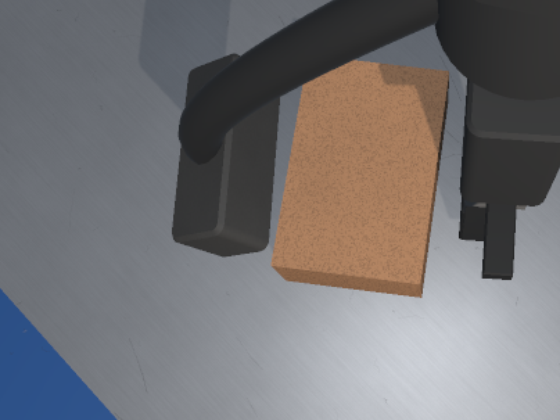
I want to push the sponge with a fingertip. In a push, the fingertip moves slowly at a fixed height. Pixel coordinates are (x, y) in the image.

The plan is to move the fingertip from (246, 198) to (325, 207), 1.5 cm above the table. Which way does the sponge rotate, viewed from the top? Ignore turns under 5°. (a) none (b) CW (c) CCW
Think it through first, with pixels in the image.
In the image, it goes mostly right.
The center of mass is at (365, 178).
The push's line passes below the center of mass.
Pushing right, below the center of mass, turns it counterclockwise.
Answer: c
